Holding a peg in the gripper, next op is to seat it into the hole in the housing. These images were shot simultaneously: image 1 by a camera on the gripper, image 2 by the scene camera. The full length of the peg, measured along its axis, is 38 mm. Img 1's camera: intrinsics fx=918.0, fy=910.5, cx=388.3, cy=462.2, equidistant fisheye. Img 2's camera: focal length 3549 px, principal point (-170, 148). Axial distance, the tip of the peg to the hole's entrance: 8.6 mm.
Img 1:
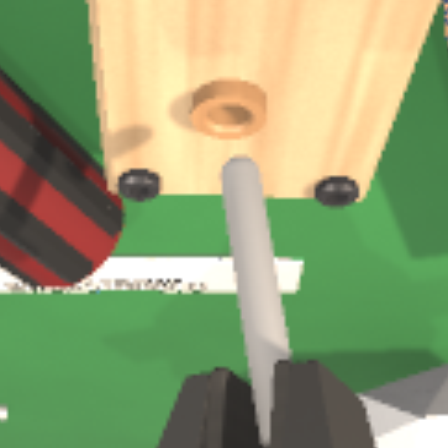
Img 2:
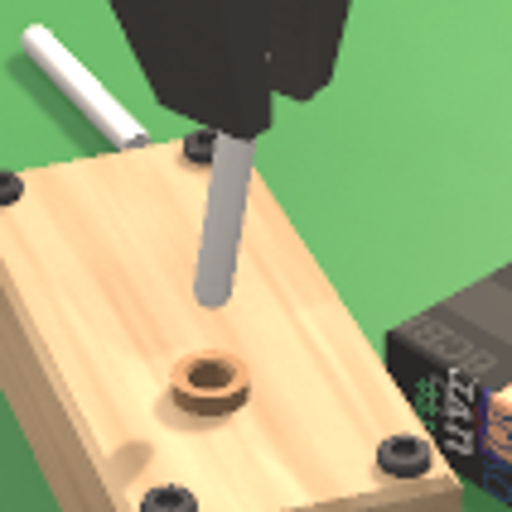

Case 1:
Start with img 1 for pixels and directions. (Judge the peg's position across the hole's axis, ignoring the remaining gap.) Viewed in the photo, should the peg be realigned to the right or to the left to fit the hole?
Left

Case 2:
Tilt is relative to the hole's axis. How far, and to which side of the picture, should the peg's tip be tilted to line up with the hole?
8° to the right

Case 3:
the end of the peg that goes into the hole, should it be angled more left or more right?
right

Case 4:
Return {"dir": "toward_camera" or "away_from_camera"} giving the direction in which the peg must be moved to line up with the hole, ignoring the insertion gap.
{"dir": "away_from_camera"}

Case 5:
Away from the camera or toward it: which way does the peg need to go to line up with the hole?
away

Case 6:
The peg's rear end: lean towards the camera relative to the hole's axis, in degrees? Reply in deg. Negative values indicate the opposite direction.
0

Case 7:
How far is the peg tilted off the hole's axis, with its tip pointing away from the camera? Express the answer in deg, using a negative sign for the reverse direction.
0
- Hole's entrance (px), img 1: (228, 118)
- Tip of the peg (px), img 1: (237, 158)
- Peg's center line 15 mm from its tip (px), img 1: (253, 261)
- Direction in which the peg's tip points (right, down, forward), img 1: [-0.19, -0.96, 0.21]
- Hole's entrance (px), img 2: (209, 373)
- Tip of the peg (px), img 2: (210, 305)
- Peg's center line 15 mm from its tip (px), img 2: (225, 207)
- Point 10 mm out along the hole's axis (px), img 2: (209, 311)
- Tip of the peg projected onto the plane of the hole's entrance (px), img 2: (210, 358)
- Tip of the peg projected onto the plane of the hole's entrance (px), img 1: (239, 105)
